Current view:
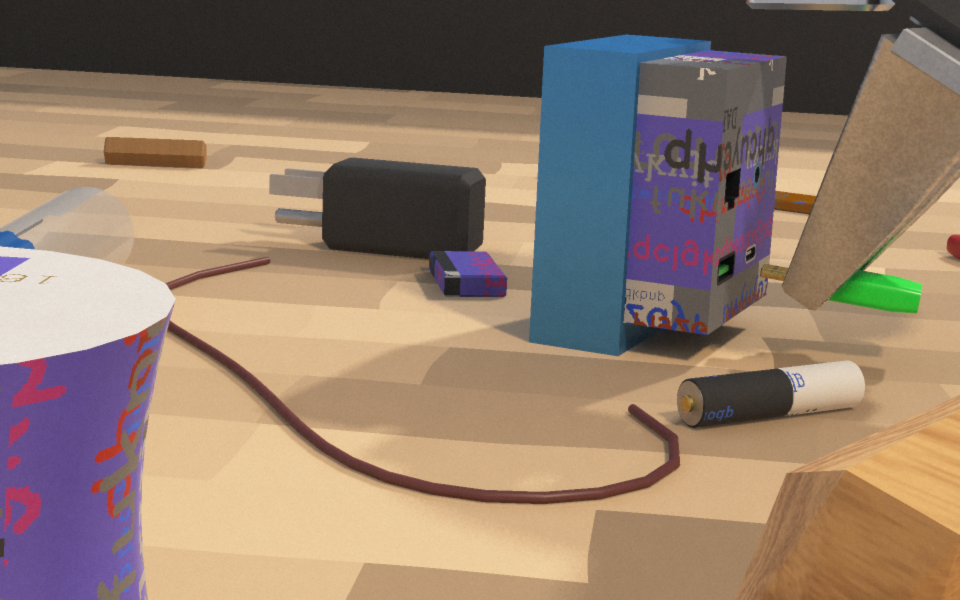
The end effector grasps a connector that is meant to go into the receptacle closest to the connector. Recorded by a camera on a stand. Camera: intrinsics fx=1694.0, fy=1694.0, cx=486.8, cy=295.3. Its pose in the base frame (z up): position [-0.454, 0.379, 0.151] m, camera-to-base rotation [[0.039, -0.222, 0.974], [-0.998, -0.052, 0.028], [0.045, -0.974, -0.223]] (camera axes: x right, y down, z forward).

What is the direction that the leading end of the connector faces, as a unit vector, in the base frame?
[0.23, 0.97, 0.09]

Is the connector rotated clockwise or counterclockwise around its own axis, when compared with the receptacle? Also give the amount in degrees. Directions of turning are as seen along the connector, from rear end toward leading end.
clockwise, 2°

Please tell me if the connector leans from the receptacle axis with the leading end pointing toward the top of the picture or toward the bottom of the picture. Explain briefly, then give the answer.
Leading end at (762, 270)
30 mm back along its center line: (882, 292)
If it were straight, that would be at (881, 285)
The difference has a component of 6.2 px toward the bottom of the picture
At about 4.07 px/mm, that's 6.2 / 4.07 = 1.5 mm
Its rear end leans asin(1.5 / 30) = 3° that way, so its leading end points toward the top of the picture
Final answer: up

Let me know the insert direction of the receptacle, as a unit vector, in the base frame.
[0.38, 0.92, 0.00]

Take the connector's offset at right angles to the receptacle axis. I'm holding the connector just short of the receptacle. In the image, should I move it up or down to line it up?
up

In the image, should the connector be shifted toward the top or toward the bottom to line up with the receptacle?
Toward the top

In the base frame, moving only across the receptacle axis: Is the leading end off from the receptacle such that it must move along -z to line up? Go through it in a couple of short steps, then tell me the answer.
Move toward the bottom of the picture ≈ -3.7 mm, along [-0.19, 0.08, -0.98]
Move to the far side ≈ 5.3 mm, along [0.91, -0.37, -0.20]
z: -3.7 × -0.98 + 5.3 × -0.2 = 2.6 mm
Final answer: no

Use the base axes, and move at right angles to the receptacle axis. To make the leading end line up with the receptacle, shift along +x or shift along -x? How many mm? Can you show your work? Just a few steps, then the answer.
Move toward the bottom of the picture ≈ -3.7 mm, along [-0.19, 0.08, -0.98]
Move to the far side ≈ 5.3 mm, along [0.91, -0.37, -0.20]
x: -3.7 × -0.19 + 5.3 × 0.91 = 5.5 mm
Final answer: +x, 5.5 mm

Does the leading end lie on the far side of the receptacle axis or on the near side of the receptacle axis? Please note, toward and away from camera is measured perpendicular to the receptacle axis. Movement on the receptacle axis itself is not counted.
near side

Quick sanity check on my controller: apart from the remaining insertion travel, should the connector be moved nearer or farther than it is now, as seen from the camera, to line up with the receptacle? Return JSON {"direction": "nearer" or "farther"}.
{"direction": "farther"}

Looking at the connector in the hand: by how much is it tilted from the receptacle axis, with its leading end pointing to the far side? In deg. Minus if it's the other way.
-10

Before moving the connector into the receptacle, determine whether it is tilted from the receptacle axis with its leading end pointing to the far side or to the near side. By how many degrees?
near side, 10°

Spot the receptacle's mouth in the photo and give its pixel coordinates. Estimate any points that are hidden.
(750, 253)

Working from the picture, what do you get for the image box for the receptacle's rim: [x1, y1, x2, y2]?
[745, 246, 755, 261]

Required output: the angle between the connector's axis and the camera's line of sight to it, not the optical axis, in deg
86°

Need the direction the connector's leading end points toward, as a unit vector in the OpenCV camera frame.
[-0.96, -0.18, 0.23]

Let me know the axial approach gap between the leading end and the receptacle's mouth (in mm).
4.9 mm

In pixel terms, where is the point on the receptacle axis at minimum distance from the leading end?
(769, 256)

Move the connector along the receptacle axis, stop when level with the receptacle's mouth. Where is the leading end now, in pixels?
(743, 267)
